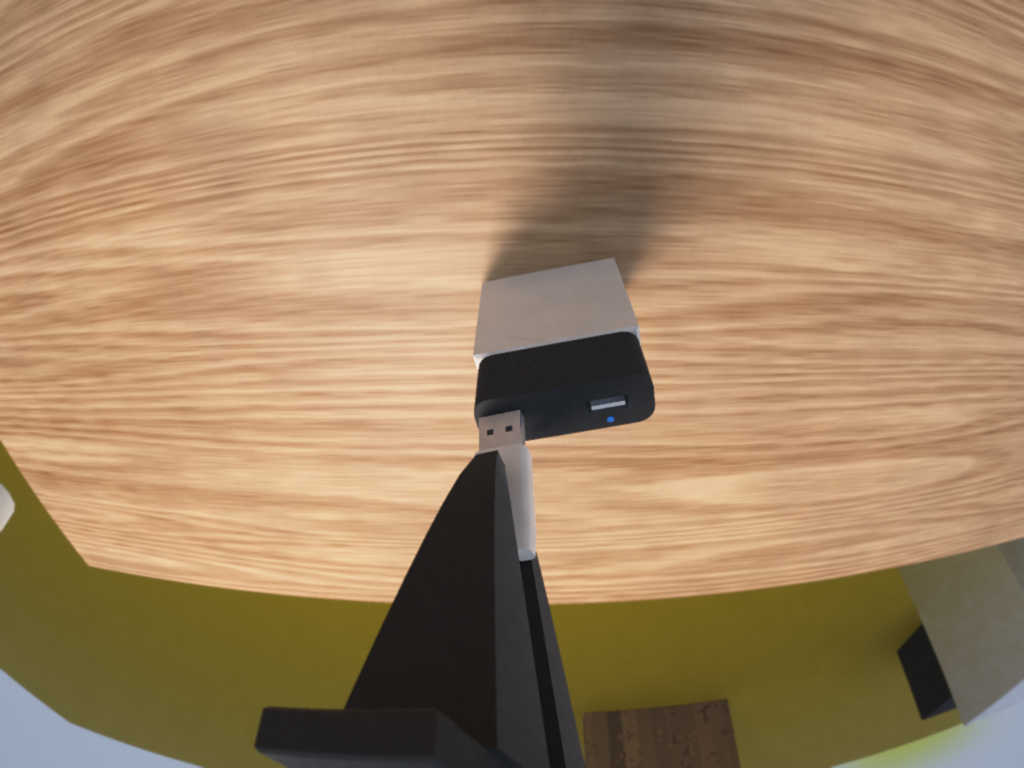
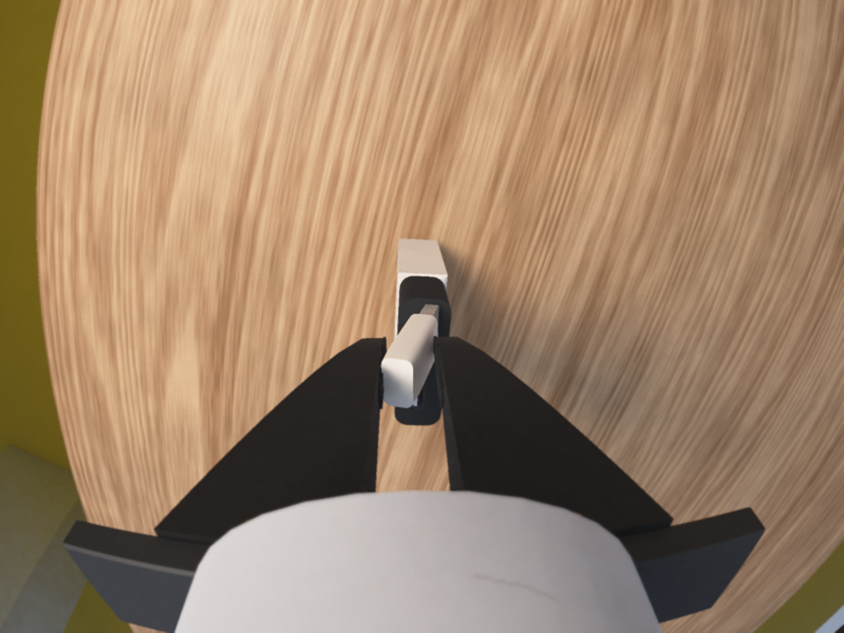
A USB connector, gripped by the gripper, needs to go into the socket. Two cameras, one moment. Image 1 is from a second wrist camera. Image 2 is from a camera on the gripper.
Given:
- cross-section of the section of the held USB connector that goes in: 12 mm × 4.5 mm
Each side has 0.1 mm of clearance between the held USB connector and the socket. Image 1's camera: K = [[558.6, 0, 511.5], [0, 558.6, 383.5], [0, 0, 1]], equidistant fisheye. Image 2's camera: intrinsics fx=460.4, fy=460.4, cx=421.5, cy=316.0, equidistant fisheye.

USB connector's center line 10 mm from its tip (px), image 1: (502, 448)
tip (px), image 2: (431, 321)
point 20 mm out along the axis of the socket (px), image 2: (420, 430)
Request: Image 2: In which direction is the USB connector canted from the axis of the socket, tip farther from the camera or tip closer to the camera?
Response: farther
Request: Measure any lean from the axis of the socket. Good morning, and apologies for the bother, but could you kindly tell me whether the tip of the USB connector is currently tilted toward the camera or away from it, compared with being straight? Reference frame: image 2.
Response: Away
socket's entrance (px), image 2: (418, 396)
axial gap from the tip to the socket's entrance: 0.9 mm
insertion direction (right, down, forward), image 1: [0.01, -0.59, 0.81]
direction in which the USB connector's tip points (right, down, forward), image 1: [-0.03, -0.78, 0.62]
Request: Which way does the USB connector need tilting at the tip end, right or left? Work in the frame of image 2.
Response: Left
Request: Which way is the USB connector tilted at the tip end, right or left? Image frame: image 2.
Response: Right
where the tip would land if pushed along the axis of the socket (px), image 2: (431, 320)
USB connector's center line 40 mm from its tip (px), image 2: (398, 381)
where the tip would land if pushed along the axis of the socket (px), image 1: (501, 415)
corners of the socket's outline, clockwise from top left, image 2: (412, 381), (426, 382), (423, 410), (410, 409)
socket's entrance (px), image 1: (608, 404)
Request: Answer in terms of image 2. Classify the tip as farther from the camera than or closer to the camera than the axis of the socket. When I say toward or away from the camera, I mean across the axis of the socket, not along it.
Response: closer
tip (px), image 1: (501, 417)
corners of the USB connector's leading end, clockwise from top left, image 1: (478, 417), (519, 409), (524, 418), (483, 425)
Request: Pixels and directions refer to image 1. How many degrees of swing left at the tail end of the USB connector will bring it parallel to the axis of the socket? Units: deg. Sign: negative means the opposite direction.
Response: 1
